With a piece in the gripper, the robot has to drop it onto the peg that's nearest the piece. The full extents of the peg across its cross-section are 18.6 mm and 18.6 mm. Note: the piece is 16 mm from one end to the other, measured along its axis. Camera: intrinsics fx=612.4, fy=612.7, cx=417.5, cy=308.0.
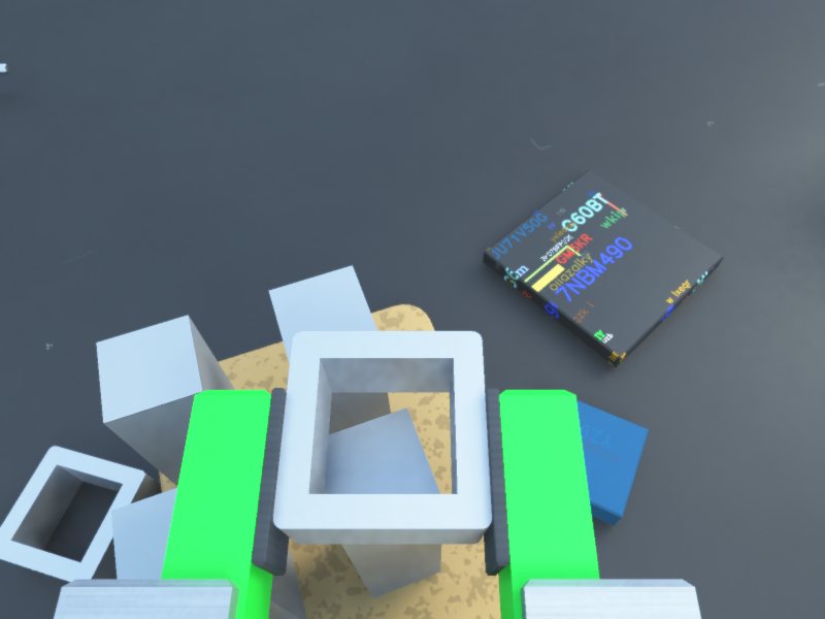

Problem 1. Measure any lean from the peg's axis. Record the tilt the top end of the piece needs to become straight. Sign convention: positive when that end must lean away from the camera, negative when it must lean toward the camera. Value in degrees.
5°
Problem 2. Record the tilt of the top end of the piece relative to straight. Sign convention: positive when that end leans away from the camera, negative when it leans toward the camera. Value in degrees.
-5°
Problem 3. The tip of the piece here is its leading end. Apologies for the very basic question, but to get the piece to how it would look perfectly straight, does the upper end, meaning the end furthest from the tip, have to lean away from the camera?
Yes
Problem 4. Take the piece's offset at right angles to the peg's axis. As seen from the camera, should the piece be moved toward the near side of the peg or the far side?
near
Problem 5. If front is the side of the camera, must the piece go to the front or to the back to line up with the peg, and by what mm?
To the front, 1.9 mm.
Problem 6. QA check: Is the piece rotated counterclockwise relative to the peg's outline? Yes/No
No
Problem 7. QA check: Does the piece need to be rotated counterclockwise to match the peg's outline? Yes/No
Yes
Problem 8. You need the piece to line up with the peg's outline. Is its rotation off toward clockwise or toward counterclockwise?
It's off toward clockwise.
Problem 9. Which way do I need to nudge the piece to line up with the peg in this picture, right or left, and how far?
Left, 3.1 mm
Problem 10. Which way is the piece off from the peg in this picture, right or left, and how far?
Right, 3.1 mm
